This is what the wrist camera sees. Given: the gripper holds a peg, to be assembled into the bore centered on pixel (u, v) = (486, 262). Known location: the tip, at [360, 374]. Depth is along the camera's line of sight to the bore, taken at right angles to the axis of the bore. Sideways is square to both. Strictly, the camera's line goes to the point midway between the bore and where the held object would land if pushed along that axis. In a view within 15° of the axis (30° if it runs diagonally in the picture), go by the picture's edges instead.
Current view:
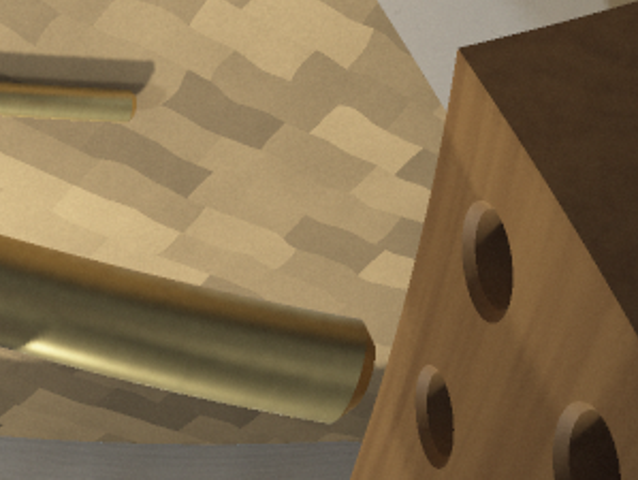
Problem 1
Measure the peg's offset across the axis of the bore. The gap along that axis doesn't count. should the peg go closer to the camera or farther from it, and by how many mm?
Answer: farther from the camera, 6 mm
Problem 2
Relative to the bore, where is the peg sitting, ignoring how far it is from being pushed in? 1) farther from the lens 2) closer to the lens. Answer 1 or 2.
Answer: 2
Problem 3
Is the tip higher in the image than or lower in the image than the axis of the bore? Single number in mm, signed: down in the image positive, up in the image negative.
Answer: 5
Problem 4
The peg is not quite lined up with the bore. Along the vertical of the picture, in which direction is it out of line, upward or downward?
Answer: Downward
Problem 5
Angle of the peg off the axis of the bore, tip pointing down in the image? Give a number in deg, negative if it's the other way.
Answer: 22
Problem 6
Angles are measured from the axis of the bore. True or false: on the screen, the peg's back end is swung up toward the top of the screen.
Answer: True
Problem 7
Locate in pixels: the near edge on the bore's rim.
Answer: [506, 254]
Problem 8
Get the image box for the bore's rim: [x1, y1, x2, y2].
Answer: [465, 211, 508, 312]
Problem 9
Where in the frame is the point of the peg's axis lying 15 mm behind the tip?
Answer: [140, 327]
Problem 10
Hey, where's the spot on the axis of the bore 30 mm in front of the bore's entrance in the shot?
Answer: [73, 341]
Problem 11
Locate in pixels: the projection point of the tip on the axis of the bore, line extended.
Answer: [328, 300]
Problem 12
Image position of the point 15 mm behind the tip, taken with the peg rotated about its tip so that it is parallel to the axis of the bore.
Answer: [127, 415]
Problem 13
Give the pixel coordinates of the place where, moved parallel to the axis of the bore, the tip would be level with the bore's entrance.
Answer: [529, 328]
